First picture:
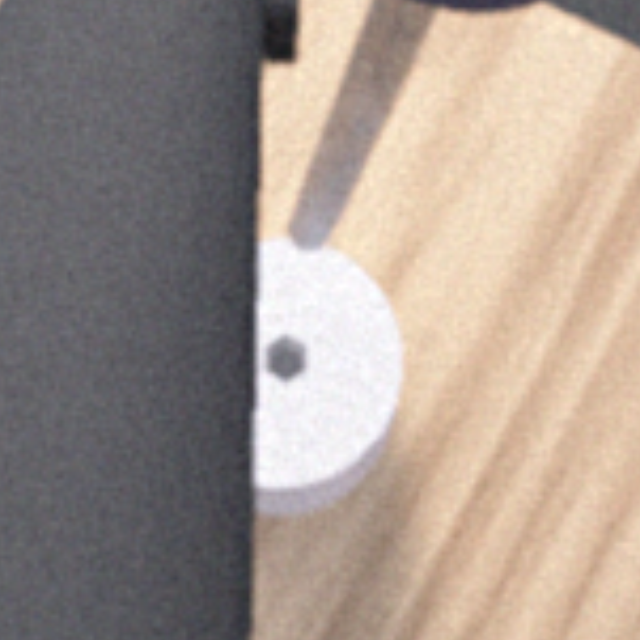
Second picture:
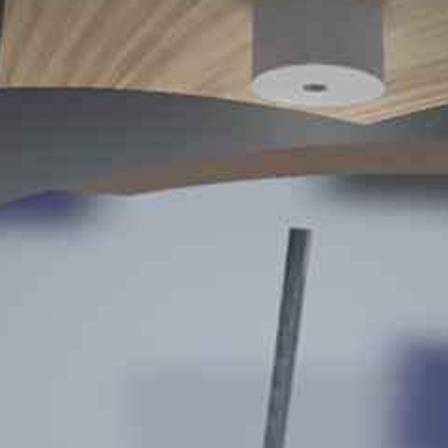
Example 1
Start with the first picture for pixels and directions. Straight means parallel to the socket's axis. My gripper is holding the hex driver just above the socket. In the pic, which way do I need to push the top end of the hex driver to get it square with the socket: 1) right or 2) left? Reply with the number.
2
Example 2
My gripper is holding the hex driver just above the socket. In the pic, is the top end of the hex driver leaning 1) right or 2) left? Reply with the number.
1
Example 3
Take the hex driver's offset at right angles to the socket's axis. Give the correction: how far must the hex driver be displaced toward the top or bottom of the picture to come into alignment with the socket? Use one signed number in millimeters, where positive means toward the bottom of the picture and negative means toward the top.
+4.6 mm
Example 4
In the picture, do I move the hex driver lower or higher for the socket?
Move it lower in the picture.
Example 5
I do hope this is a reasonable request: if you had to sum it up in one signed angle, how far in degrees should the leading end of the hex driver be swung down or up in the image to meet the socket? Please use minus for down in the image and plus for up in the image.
-3°
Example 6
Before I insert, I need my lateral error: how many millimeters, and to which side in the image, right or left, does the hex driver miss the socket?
2.3 mm, right
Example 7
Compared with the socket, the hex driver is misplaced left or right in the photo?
Right
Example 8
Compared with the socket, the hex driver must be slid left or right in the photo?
Left
